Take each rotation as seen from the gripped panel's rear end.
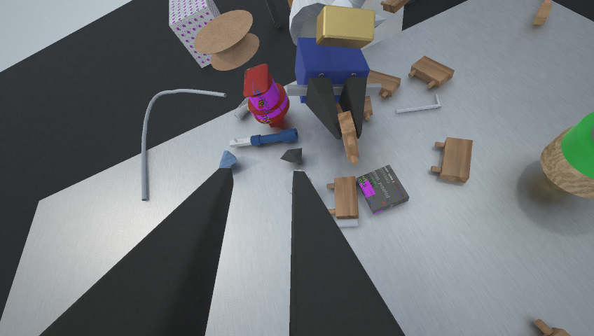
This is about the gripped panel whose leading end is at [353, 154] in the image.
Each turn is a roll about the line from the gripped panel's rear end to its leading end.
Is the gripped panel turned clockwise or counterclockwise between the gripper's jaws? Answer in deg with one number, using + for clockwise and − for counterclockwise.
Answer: 22
